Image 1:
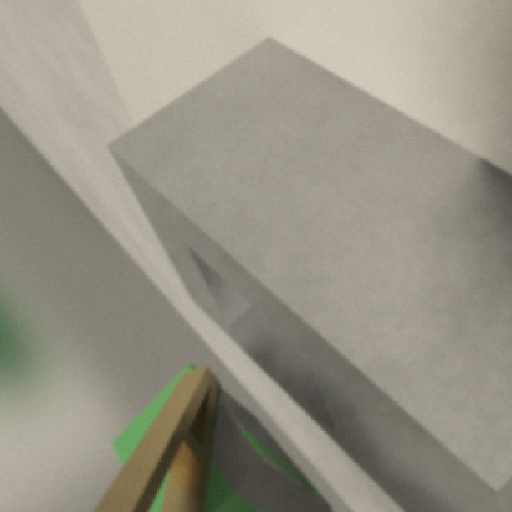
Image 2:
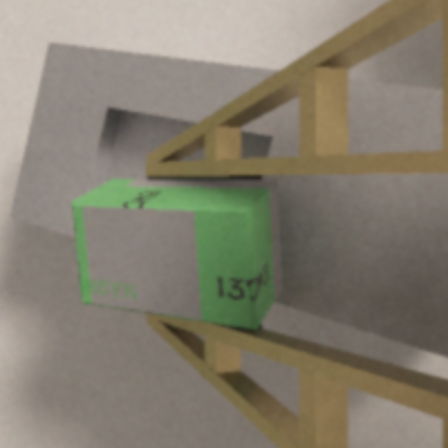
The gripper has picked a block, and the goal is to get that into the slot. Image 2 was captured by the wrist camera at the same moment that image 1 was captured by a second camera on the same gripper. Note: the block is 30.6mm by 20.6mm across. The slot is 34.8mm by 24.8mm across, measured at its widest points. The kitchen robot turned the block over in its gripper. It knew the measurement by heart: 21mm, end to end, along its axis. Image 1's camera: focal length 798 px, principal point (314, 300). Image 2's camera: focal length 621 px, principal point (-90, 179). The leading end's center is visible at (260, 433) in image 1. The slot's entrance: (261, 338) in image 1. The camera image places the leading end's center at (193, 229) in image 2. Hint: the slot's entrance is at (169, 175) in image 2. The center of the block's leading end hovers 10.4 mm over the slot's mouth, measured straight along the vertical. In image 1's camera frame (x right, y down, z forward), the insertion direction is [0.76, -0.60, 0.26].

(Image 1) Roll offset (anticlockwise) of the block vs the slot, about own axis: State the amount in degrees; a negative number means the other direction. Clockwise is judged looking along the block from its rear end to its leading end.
14
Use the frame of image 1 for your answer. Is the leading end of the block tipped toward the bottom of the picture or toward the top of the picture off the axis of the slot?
Up
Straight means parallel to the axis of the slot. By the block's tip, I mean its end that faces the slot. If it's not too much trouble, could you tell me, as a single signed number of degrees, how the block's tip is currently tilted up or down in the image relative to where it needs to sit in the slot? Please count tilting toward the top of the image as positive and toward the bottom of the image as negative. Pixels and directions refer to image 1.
+7°
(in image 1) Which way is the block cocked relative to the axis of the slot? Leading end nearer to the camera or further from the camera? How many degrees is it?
Nearer, 12°
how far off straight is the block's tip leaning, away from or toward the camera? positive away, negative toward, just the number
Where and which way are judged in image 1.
-12°
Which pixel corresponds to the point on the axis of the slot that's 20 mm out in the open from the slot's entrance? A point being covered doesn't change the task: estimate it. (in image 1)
(170, 410)
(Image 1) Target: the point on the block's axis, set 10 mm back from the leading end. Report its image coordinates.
(220, 475)
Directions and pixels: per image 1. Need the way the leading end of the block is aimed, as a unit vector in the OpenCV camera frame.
[0.69, -0.72, 0.06]
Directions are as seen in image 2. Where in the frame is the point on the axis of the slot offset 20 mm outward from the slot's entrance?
(140, 175)
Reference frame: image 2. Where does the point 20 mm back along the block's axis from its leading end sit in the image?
(156, 261)
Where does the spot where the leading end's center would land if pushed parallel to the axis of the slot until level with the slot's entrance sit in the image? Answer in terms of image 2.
(205, 226)
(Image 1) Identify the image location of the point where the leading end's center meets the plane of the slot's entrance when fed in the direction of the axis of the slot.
(305, 395)
